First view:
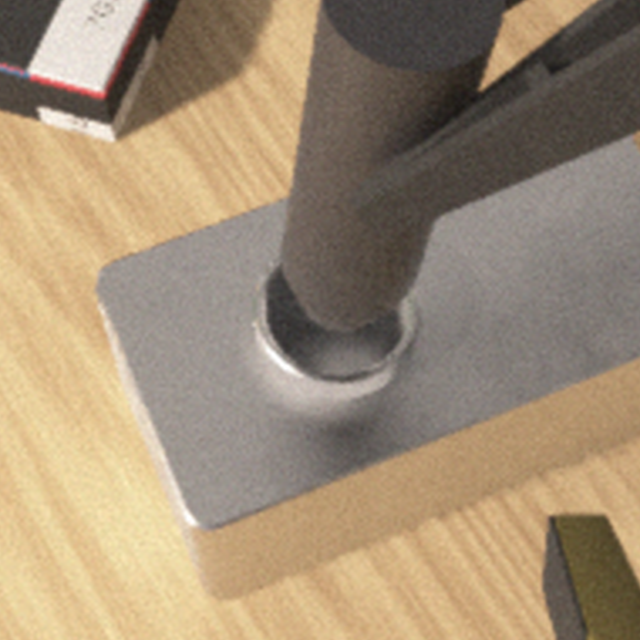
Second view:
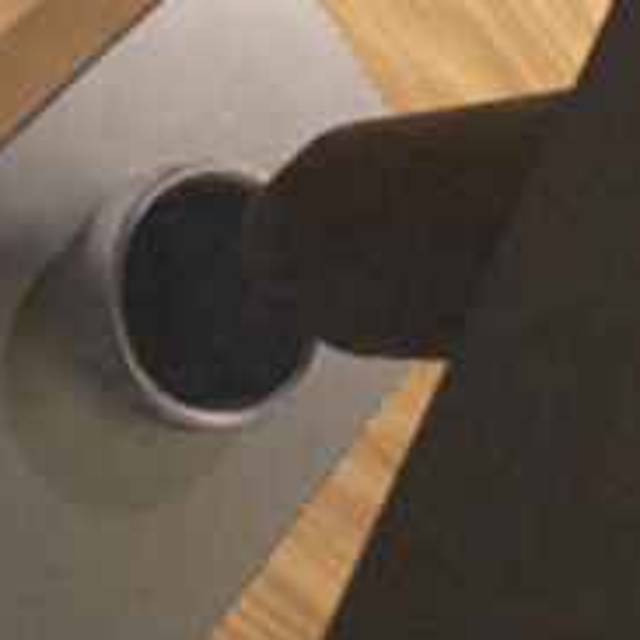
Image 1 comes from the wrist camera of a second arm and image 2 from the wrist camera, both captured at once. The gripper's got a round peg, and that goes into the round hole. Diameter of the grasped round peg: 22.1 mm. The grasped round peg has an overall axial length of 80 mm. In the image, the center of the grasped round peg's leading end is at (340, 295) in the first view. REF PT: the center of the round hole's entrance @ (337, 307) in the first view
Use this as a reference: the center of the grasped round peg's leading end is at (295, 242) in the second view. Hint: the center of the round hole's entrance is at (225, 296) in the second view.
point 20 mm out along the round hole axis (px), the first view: (338, 252)
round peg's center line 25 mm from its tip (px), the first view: (358, 222)
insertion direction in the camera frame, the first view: [0.03, 0.49, 0.87]
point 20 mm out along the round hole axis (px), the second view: (341, 295)
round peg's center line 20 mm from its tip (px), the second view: (414, 237)
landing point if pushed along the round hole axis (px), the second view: (207, 247)
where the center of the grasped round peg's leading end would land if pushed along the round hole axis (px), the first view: (339, 336)
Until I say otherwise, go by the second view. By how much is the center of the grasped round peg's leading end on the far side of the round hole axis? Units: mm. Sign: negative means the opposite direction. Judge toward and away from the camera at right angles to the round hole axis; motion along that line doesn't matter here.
-2.1
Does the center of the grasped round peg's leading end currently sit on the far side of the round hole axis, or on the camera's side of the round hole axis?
camera's side
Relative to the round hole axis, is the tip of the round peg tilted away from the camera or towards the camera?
away
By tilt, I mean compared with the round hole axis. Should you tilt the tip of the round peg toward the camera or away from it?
toward
